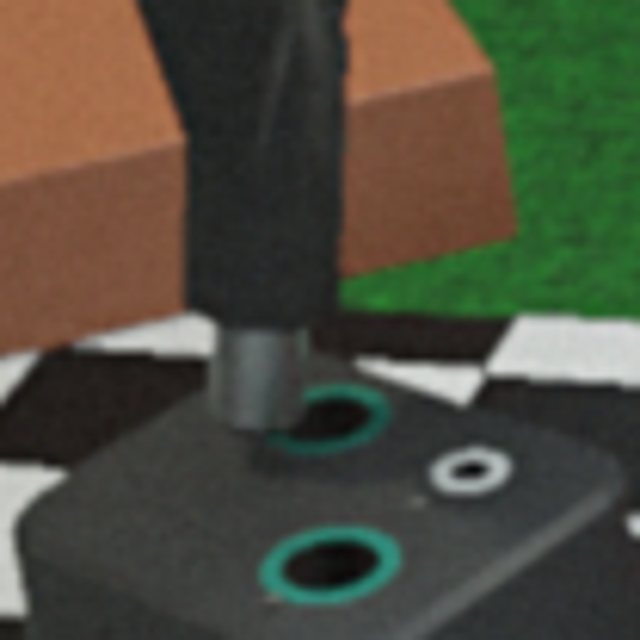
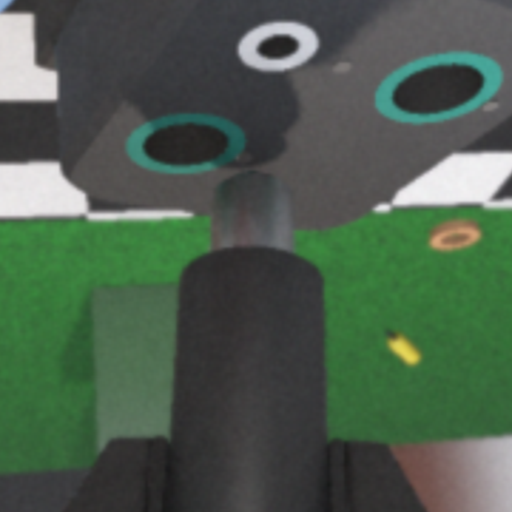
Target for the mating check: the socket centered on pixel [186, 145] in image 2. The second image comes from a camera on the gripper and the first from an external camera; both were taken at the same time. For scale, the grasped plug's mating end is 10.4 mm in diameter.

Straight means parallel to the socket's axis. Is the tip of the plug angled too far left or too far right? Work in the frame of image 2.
Too far right
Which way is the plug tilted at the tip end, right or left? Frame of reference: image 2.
Right
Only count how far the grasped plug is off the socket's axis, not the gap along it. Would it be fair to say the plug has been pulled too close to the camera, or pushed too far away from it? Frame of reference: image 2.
pushed
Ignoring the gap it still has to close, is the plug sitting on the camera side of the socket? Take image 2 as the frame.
No
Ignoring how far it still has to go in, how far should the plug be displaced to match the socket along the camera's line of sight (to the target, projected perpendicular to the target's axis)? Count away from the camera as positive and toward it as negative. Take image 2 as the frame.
-5.4 mm
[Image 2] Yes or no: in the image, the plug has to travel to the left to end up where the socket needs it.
Yes
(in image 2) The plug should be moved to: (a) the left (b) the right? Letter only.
a
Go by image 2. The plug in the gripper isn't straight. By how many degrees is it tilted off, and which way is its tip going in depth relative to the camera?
9.4°, tip away from the camera
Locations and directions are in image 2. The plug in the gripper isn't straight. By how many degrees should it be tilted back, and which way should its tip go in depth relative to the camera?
9.4°, tip toward the camera
